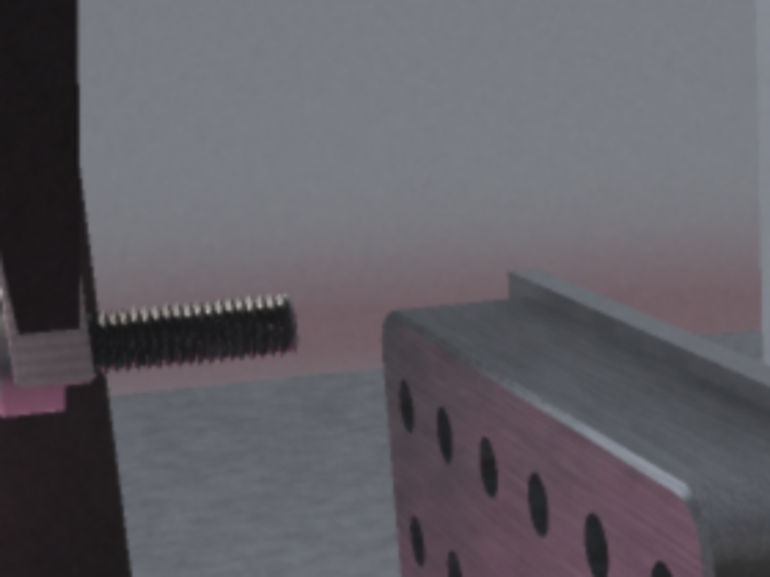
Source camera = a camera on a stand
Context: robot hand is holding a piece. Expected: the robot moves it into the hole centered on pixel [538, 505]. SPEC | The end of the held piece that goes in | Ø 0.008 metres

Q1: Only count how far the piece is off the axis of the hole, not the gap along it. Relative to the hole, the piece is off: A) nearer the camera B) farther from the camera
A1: A

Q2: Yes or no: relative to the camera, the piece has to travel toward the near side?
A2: No

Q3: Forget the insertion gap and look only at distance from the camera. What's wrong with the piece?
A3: Too close to the camera.

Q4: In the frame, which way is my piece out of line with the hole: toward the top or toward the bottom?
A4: top
